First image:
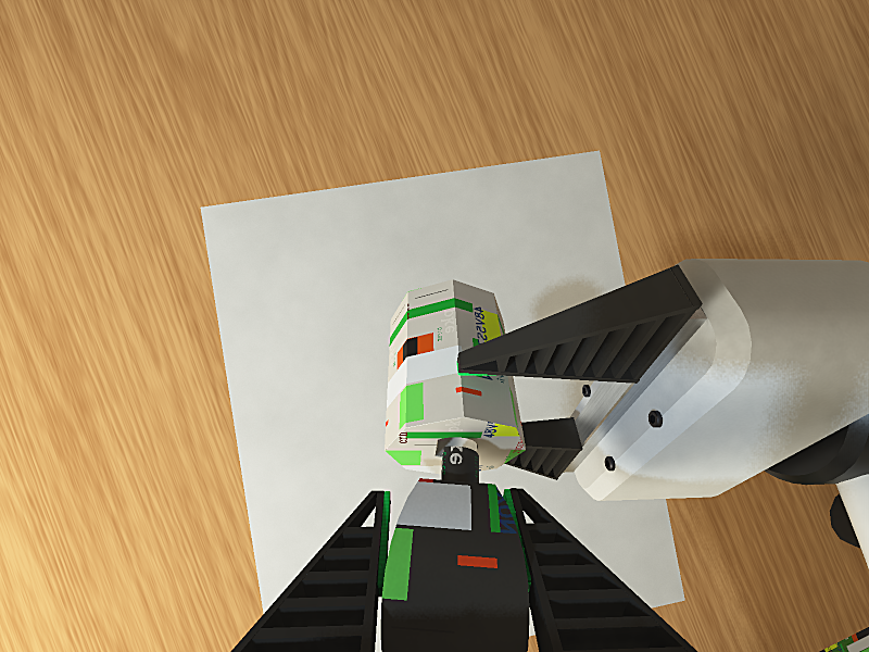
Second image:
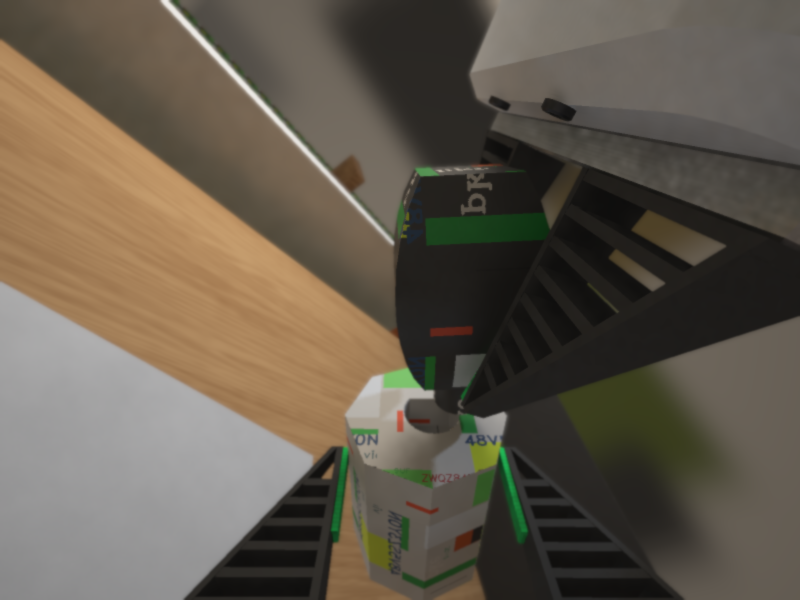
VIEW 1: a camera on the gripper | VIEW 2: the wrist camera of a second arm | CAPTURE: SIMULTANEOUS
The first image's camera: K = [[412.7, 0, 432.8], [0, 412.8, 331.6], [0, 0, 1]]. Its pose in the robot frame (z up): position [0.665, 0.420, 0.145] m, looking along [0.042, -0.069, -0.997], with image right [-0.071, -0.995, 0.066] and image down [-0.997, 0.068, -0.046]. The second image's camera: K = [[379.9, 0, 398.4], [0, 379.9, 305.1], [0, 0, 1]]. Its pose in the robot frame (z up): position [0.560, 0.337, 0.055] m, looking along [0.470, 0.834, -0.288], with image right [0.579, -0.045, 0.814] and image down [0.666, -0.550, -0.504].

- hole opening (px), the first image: [452, 448]
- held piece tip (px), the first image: [455, 454]
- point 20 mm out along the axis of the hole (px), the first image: [456, 517]
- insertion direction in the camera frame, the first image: [-0.03, -0.78, 0.63]
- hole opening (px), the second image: [431, 411]
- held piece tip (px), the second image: [458, 399]
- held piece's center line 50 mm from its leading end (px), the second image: [463, 210]
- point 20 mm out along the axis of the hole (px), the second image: [436, 352]
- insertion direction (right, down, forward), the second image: [-0.01, 0.87, 0.49]
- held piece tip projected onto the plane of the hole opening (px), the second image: [456, 411]
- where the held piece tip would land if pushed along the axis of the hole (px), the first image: [454, 438]
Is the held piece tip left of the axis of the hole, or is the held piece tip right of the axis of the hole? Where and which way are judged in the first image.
right
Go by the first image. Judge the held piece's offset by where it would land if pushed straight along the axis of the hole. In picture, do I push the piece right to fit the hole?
No
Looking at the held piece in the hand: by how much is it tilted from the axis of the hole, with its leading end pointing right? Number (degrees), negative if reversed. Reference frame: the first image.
6
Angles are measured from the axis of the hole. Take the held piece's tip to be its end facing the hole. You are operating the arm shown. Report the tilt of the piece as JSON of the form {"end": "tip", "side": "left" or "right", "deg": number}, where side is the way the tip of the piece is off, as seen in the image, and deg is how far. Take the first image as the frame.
{"end": "tip", "side": "right", "deg": 6}
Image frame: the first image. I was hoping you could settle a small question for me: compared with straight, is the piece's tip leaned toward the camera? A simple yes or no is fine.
Yes
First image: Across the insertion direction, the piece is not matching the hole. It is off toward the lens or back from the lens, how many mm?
Toward the lens, 6.8 mm.
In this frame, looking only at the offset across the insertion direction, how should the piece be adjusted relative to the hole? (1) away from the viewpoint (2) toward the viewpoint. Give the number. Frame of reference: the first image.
1
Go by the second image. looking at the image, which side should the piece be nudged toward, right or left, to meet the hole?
left
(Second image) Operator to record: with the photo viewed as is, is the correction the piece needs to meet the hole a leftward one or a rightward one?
Leftward
